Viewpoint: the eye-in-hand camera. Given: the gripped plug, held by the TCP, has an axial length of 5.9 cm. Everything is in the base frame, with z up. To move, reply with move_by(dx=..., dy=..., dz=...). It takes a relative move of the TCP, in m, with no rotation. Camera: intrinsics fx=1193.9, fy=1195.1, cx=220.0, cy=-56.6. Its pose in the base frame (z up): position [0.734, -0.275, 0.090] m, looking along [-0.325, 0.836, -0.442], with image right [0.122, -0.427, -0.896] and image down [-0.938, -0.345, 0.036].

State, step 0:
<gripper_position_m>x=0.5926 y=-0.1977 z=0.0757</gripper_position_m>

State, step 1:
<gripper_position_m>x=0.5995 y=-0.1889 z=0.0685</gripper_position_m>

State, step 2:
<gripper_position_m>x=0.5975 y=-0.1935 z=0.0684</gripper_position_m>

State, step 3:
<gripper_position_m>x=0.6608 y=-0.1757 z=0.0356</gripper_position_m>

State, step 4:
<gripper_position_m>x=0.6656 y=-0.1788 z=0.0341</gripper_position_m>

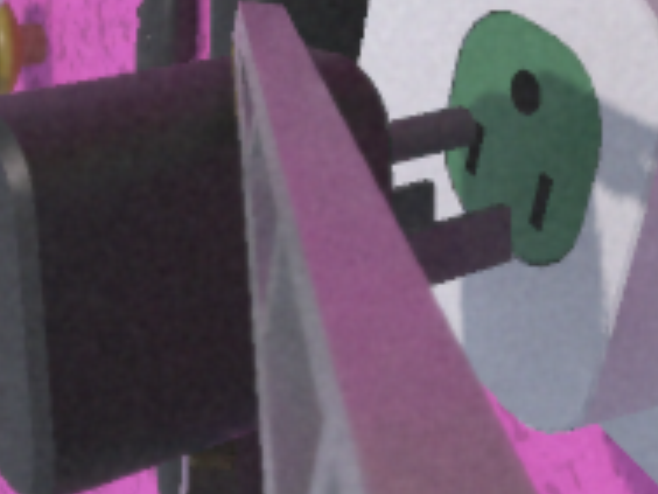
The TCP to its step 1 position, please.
move_by(dx=-0.0661, dy=-0.0101, dz=0.0344)

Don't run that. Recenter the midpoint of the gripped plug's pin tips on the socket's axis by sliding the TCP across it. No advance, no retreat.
move_by(dx=0.0032, dy=0.0016, dz=0.0000)
